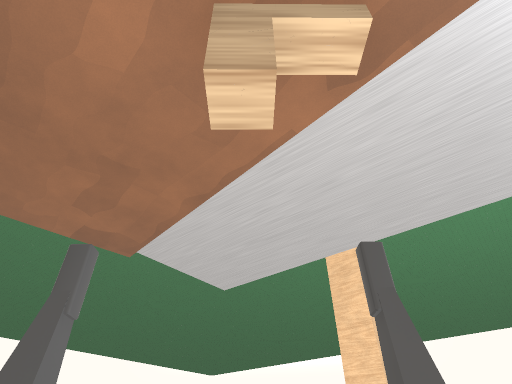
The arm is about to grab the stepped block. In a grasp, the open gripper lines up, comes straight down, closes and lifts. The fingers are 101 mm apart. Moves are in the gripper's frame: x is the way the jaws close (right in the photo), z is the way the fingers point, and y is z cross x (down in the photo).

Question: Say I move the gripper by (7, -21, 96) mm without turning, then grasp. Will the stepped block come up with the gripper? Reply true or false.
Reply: true

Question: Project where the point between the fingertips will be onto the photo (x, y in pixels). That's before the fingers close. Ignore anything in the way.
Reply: (246, 64)

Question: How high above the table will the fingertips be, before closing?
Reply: 37 mm

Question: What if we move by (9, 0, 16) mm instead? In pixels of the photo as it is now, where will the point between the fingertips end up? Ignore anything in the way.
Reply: (251, 213)

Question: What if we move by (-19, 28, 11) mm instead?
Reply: (192, 255)
